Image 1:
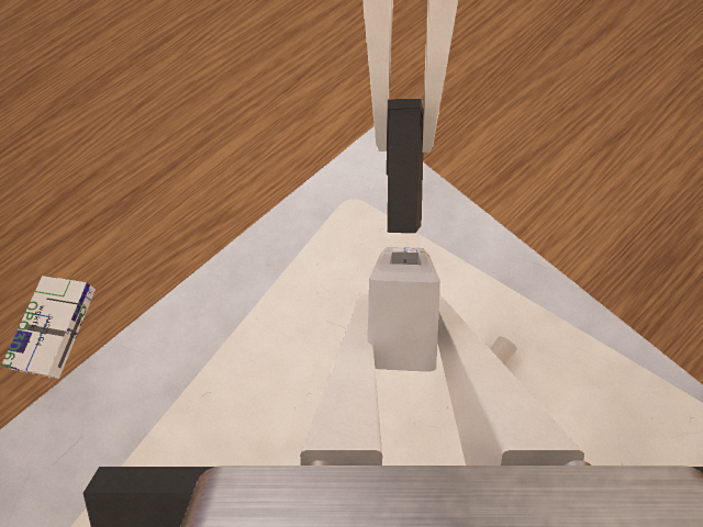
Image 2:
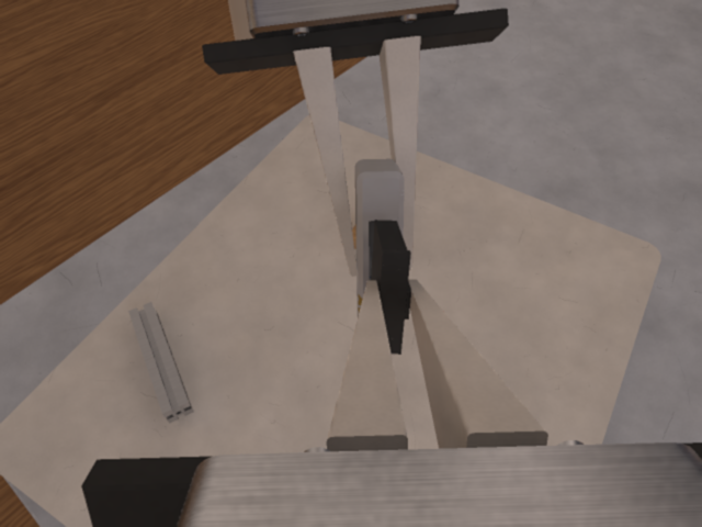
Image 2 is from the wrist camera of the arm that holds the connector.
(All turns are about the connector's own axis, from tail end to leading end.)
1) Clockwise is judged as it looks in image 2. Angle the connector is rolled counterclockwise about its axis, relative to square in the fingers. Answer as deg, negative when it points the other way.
-4

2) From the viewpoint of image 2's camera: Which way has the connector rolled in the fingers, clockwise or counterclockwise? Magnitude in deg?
clockwise, 4°

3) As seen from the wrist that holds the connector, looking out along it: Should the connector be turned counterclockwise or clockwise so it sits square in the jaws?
counterclockwise

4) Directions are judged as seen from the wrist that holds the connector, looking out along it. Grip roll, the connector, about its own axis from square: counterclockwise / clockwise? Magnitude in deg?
clockwise, 4°
